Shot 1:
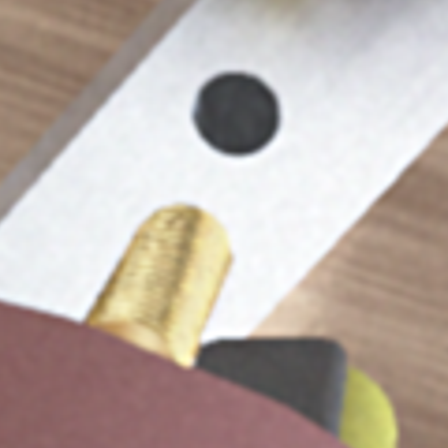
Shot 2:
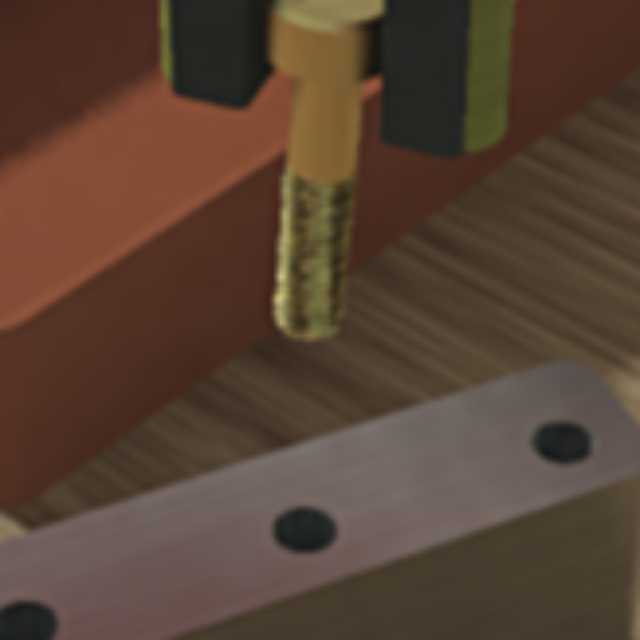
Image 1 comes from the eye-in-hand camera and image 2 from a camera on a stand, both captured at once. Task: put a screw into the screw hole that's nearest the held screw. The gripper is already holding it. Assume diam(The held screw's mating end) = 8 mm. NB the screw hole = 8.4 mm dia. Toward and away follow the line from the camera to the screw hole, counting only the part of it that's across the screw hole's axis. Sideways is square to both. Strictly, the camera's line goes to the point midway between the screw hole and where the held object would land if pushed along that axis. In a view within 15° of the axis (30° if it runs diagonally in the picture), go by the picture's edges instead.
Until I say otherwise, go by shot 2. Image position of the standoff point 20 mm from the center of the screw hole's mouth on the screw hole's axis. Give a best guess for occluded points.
[307, 411]

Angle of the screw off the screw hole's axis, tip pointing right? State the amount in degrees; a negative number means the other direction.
-3

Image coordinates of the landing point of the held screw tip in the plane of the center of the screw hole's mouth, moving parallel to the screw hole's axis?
[304, 531]

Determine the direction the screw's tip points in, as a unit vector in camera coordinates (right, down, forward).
[-0.06, 0.78, 0.62]

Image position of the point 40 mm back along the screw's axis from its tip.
[331, 36]

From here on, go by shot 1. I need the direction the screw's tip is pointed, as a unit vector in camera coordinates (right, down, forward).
[0.06, -0.35, 0.94]

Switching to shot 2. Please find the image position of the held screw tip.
[309, 318]

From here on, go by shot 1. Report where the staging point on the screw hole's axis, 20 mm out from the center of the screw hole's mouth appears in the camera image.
[209, 187]

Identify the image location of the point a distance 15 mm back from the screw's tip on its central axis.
[145, 325]

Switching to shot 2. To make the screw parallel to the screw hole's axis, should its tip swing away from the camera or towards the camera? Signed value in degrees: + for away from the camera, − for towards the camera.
-1

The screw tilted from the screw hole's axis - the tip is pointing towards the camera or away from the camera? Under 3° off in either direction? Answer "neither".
neither

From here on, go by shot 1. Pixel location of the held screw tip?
[184, 248]

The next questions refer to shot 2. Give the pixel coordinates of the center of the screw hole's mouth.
[305, 530]

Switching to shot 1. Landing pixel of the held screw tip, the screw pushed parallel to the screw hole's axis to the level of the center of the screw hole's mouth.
[236, 113]

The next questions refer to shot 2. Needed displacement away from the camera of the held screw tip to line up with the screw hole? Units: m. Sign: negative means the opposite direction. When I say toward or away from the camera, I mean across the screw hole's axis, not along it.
0.0001

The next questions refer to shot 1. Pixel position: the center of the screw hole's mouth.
[236, 114]
